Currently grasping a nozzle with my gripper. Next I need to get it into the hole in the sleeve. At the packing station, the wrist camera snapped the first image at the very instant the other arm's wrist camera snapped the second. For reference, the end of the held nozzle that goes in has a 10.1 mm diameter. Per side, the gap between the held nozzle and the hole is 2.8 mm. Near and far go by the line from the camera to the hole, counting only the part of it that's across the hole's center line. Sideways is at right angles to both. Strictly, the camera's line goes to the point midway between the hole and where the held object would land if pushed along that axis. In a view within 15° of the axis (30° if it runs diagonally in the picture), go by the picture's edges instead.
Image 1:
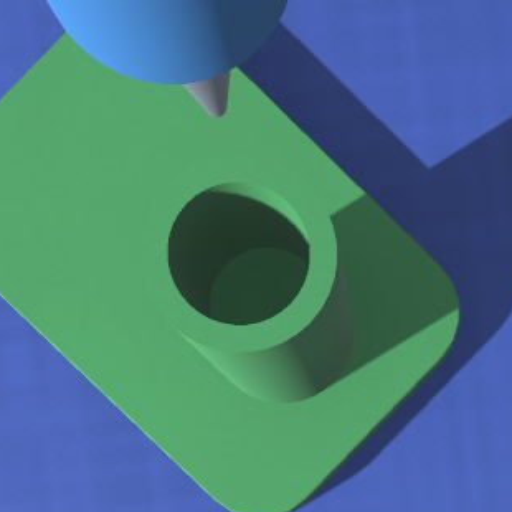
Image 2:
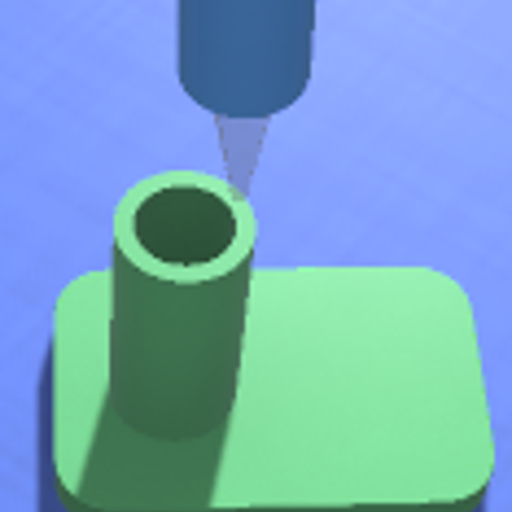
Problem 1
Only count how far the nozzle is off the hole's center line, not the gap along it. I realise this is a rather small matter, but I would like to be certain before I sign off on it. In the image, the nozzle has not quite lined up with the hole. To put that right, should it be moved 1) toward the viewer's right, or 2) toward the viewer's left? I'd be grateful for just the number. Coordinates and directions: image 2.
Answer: 2
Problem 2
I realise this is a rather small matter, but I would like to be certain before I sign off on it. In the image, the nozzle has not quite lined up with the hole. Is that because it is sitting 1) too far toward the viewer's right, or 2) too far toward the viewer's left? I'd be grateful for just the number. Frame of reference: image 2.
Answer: 1
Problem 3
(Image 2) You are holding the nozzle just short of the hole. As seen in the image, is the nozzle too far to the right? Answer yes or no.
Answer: Yes
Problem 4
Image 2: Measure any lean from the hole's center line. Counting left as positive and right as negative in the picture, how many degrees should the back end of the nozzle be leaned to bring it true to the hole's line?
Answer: -2.2°
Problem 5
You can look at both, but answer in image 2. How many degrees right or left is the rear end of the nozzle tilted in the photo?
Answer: 2.2° left.
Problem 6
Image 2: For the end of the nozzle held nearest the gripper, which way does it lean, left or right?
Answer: left
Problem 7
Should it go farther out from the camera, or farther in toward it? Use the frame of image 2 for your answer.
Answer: Farther out from the camera, 6.4 mm.
